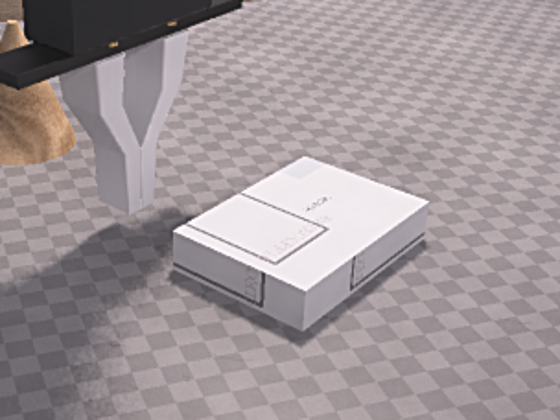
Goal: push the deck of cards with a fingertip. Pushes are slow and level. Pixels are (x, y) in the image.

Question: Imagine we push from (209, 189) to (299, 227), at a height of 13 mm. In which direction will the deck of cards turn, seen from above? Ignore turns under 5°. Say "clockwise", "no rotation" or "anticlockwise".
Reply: no rotation
